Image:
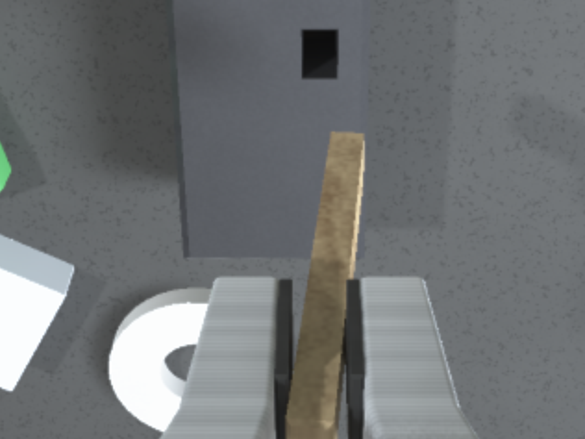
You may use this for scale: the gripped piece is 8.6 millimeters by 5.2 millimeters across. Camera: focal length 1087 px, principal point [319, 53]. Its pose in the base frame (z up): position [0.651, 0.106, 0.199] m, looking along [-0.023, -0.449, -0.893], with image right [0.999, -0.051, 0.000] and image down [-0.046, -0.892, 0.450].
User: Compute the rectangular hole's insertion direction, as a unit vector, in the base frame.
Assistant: [0.00, 0.00, -1.00]
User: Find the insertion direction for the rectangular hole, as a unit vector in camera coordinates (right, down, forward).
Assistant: [0.00, -0.45, 0.89]
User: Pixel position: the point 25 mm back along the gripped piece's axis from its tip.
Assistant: [335, 249]
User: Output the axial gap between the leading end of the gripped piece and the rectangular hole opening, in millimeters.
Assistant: 24.5
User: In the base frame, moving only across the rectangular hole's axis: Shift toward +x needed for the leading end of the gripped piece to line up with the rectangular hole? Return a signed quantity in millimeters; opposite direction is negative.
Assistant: -4.2
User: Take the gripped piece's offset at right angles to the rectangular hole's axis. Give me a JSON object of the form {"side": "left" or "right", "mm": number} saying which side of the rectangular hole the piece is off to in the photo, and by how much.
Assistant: {"side": "right", "mm": 4.3}
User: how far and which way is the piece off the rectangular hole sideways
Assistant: 4.3 mm right
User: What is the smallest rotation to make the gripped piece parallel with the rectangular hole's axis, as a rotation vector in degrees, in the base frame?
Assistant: [0, 5, 0]
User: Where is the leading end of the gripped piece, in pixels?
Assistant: [347, 153]
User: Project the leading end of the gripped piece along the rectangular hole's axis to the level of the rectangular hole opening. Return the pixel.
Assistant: [344, 81]
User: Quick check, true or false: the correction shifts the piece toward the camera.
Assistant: True
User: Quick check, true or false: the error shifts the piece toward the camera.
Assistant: False
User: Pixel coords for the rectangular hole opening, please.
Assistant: [319, 54]
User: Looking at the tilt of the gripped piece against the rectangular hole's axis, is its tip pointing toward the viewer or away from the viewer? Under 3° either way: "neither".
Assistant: neither
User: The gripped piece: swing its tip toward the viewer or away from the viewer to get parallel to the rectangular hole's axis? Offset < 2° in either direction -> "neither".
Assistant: neither
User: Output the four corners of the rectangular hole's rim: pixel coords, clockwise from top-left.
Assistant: [301, 29], [337, 29], [337, 79], [301, 79]
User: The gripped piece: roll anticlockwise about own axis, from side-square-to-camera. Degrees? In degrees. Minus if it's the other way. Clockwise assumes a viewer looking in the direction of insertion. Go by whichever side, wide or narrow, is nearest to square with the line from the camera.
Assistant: 5
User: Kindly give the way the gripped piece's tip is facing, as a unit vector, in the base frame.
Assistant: [0.09, 0.00, -1.00]
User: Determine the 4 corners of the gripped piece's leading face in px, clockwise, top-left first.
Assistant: [334, 133], [360, 134], [360, 174], [334, 173]
